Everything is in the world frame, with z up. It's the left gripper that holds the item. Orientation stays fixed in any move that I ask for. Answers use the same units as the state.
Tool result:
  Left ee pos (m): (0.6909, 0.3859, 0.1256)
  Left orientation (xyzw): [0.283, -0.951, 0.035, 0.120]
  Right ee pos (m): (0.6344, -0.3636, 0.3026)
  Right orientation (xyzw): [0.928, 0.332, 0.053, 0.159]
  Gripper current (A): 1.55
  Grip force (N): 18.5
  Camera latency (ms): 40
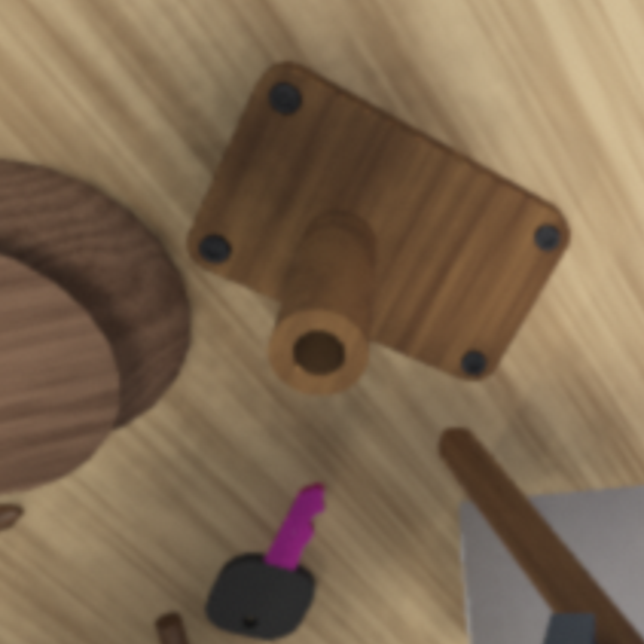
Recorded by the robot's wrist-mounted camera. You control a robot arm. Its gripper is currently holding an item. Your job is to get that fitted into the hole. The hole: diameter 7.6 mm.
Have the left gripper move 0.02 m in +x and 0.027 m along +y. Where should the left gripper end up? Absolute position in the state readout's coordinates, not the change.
(0.7109, 0.4129, 0.1256)
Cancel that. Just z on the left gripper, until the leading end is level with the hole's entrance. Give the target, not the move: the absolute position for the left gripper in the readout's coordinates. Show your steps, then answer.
Now at (0.6909, 0.3859, 0.1256)
Move by (0.0000, 0.0000, -0.0122)
x: 0.6909 + 0.0000 = 0.6909
y: 0.3859 + 0.0000 = 0.3859
z: 0.1256 - 0.0122 = 0.1134
=> (0.6909, 0.3859, 0.1134)
